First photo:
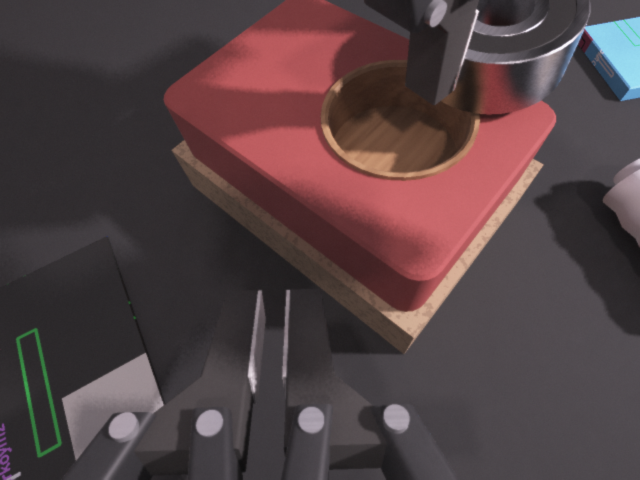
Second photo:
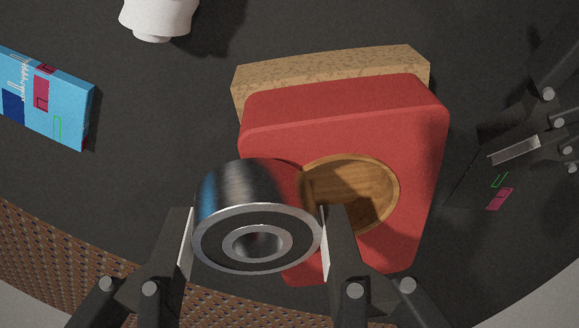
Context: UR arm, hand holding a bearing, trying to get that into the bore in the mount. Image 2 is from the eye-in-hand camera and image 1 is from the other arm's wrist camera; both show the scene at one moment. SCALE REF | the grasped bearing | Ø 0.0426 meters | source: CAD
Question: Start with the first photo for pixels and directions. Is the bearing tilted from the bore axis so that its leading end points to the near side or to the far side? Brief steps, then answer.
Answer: If it were straight, the bearing would be seen about 53° from end-on
It's seen about 49° from end-on
Its tail end leans 53 - 49 = 4° to the near side, so its leading end points to the far side
So: Far side
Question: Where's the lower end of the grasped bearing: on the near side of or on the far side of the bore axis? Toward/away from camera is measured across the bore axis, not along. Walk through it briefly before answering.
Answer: The first photo: leading end at [488, 61], bore at [398, 113]
The second photo: leading end at [253, 202], bore at [340, 204]
Let g be the gap along the axis, d the offset away from the first photo's camera, and s the offset to the right in the first photo
s ≈ 22.3 mm
In the first photo it looks 18.0 mm out along the axis: 0.7 g + 0.71 d - 0.09 s = 18.0
In the second photo it looks -30.0 mm across the axis (right is positive): -0.96 d - 0.28 s = -30.0
Solving: g = 3.5 mm, d = 24.7 mm
So: Far side
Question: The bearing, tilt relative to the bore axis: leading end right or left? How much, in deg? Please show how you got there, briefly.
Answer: Leading end at [488, 61]
10 mm back along its center line: [495, 33]
If it were straight, that would be at [499, 32]
The difference has a component of 3.6 px left
At about 3.62 px/mm, that's 3.6 / 3.62 = 1.0 mm
Its tail end leans asin(1.0 / 10) = 6° that way, so its leading end points right
So: 6° right
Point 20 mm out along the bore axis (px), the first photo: [406, 56]
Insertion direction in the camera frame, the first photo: [0.07, 0.47, 0.88]
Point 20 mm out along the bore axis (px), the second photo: [349, 247]
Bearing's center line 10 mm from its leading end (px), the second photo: [255, 224]
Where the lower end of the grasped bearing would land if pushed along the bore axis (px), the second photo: [254, 195]
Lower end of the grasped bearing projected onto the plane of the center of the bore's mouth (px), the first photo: [485, 70]
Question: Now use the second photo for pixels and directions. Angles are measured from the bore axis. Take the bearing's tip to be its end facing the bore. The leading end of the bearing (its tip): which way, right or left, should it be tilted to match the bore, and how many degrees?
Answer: Right, 6°
